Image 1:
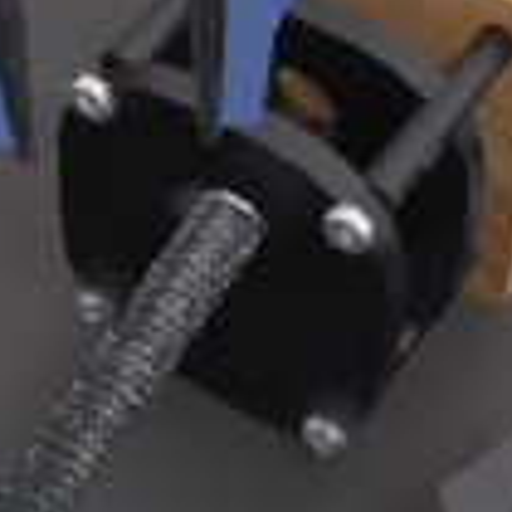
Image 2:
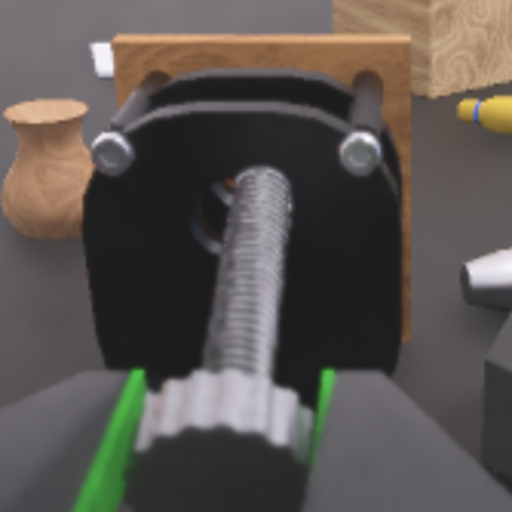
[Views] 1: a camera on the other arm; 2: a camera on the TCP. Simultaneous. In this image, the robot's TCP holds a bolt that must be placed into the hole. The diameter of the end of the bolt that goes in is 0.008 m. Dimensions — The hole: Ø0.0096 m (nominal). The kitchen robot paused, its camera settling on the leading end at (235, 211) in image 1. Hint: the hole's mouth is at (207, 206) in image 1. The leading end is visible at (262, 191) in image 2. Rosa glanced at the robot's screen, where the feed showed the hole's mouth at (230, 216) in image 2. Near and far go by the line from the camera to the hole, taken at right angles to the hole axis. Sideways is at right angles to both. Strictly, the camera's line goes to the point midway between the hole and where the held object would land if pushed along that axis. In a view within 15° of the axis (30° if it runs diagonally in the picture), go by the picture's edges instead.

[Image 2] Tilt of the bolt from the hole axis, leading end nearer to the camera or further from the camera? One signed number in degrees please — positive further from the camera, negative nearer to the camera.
-11

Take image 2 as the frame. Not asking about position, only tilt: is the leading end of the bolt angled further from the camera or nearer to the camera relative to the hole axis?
nearer

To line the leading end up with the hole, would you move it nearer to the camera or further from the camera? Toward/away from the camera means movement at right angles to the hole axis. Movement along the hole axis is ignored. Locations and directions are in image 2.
further

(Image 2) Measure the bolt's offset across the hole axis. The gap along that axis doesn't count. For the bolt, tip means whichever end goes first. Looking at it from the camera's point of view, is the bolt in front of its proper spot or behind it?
front

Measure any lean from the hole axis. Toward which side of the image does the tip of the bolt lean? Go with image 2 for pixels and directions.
Left
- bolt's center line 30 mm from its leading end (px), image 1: (79, 437)
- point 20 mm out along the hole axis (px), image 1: (101, 327)
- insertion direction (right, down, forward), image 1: [0.54, -0.60, 0.59]
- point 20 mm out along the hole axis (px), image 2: (209, 277)
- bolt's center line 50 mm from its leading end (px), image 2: (225, 463)
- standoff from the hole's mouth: 0.19 cm
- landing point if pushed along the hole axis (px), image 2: (264, 186)
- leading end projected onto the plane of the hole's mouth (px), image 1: (245, 200)

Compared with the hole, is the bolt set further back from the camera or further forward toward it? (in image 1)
Further forward

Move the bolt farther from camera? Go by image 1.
Yes
